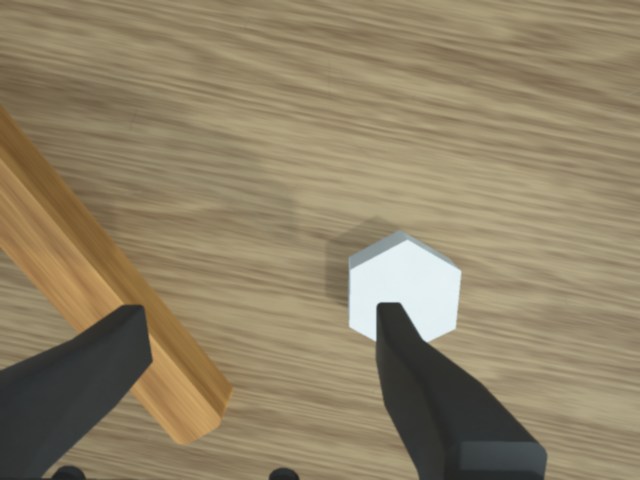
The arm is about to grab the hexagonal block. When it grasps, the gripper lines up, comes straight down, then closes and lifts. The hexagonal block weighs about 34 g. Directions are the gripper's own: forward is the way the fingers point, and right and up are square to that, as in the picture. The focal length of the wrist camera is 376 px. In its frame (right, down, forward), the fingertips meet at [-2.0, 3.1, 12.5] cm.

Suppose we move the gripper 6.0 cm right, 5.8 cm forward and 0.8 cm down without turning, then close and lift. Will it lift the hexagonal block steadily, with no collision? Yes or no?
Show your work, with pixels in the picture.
Open fingertips: [329, 288] and [490, 287]
Their height above the table: 0.8 cm
Way in: clear.
The fingers overlap it by 1.1 cm from their tips.
Width at the pads: 4.8 cm
Once gripped, the pads press on it head-on.
Weight: about 34 g
Center of mass: [400, 291], 0.1 cm horizontally from the middle of where it's gripped
The pads can hold that.
Answer: Yes
